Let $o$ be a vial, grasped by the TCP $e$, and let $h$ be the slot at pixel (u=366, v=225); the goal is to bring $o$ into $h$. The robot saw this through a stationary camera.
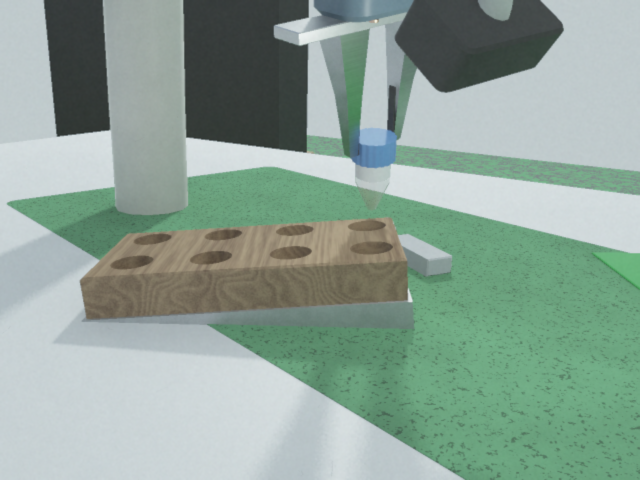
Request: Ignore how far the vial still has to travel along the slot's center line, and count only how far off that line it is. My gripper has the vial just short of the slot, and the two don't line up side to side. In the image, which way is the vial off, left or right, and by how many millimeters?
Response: Right, 3.3 mm

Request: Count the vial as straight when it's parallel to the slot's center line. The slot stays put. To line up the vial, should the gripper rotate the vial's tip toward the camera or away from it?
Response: Rotate the tip 15° toward the camera.

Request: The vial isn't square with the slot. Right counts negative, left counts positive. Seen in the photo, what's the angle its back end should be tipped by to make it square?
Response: 4°

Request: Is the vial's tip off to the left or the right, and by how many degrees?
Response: The left, 4°

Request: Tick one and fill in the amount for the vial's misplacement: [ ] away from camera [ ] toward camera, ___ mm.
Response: Away from camera, 20.7 mm
